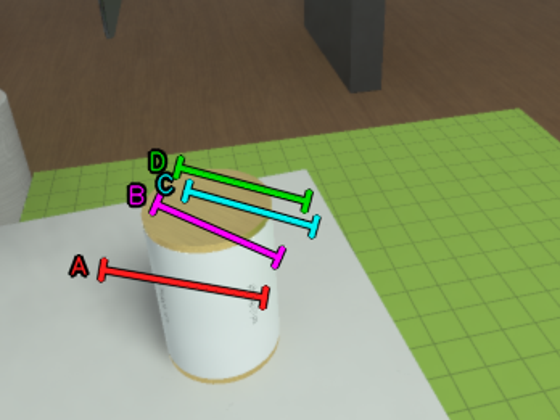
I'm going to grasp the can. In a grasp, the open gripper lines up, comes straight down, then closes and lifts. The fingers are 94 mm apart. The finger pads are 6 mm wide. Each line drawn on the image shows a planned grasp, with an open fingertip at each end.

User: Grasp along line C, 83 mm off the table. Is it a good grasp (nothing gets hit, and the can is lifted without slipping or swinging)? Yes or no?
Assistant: No
